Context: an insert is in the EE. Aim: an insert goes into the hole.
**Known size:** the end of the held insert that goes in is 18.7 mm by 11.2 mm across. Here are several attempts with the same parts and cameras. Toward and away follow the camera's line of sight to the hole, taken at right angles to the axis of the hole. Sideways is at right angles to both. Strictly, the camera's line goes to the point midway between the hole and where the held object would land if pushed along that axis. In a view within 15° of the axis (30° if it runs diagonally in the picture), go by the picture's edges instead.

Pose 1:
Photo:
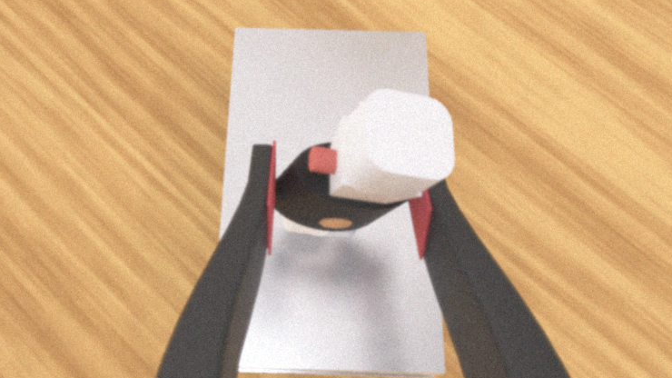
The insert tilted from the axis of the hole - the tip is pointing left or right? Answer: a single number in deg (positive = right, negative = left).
-19
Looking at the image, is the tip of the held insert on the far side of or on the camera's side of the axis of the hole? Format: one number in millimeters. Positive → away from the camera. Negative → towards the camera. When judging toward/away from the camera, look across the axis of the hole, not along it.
-5.7
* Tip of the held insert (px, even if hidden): (305, 216)
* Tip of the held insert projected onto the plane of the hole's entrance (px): (304, 229)

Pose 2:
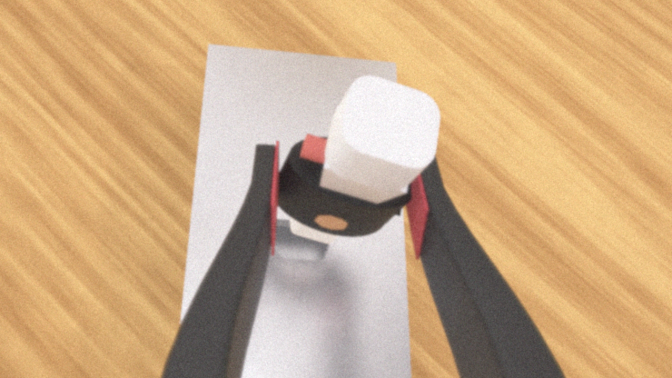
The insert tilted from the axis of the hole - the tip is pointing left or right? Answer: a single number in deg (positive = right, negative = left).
-5
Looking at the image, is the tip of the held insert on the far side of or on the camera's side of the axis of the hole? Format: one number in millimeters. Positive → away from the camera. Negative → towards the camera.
+1.2
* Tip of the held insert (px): (314, 223)
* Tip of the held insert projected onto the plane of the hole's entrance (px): (307, 238)

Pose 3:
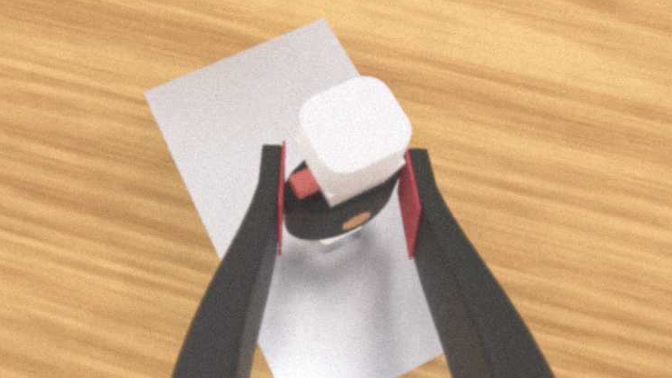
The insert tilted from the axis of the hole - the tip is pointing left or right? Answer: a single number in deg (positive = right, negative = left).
0
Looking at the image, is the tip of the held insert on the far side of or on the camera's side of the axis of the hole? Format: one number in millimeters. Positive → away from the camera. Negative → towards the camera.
-0.3
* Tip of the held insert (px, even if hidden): (335, 222)
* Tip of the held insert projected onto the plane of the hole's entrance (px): (334, 228)

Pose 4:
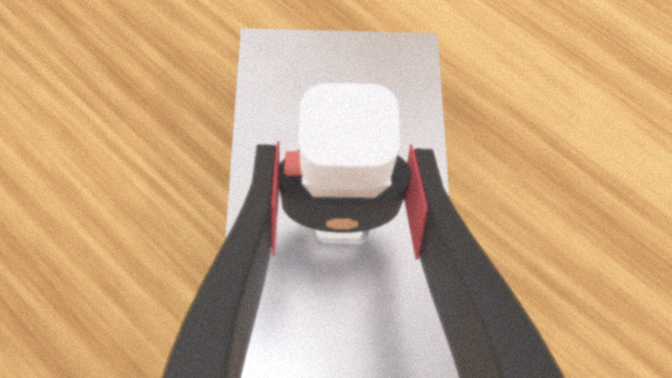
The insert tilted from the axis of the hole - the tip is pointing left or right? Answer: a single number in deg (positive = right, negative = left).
+2
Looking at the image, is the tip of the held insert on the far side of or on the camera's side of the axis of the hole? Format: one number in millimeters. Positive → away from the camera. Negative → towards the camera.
-1.5
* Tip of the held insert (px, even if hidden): (339, 221)
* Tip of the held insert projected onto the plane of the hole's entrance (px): (337, 226)

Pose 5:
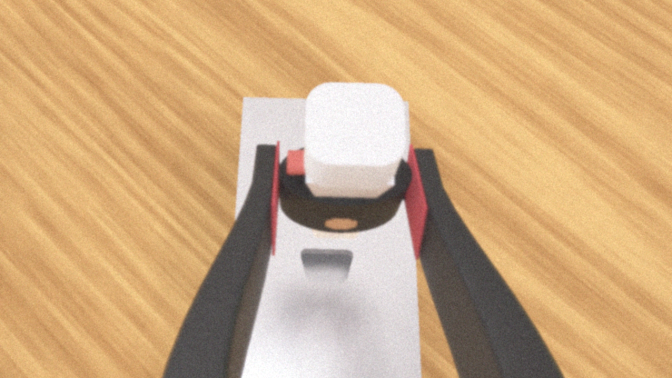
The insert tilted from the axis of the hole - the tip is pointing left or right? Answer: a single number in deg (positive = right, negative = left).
0
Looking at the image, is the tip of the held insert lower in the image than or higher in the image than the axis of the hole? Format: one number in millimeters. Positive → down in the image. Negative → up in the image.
0.0
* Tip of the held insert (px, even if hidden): (335, 222)
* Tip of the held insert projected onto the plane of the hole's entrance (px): (326, 265)

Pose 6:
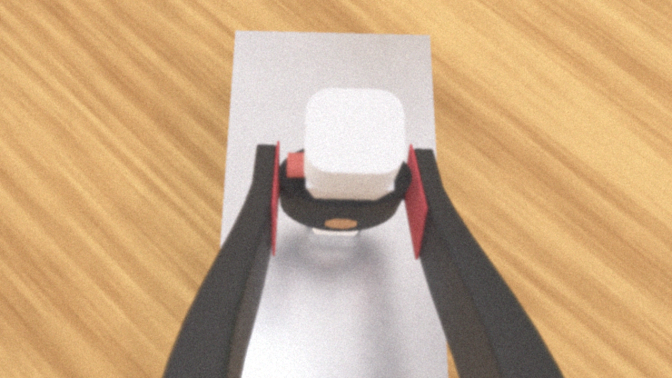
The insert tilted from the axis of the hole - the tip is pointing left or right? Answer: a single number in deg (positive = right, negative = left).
0
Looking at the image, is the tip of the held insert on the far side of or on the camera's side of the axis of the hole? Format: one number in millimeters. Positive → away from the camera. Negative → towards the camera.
-0.4
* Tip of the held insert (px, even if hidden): (335, 218)
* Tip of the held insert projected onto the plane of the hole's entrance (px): (333, 227)

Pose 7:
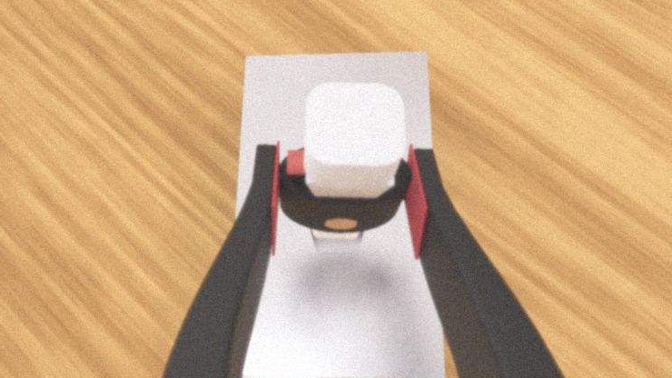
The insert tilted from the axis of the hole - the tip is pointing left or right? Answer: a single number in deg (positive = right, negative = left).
-5
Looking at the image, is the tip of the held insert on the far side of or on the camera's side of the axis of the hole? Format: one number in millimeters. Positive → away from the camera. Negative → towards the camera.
-4.4
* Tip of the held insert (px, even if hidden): (335, 222)
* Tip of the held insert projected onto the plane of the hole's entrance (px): (337, 245)

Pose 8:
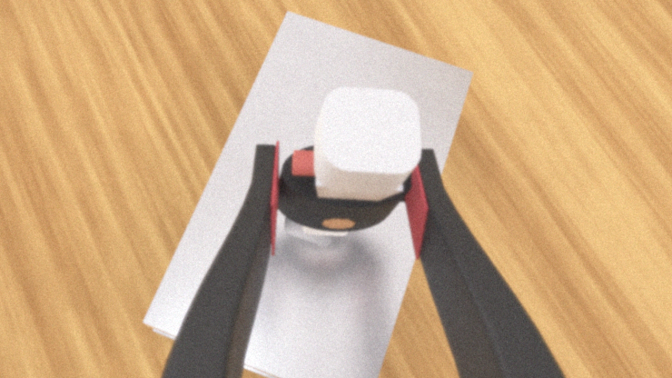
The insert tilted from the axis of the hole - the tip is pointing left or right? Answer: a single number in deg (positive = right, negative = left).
-5
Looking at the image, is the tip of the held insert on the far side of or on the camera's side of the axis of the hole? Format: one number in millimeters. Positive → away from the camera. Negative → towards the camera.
-0.8
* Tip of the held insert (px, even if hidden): (325, 218)
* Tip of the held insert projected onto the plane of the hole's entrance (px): (323, 226)
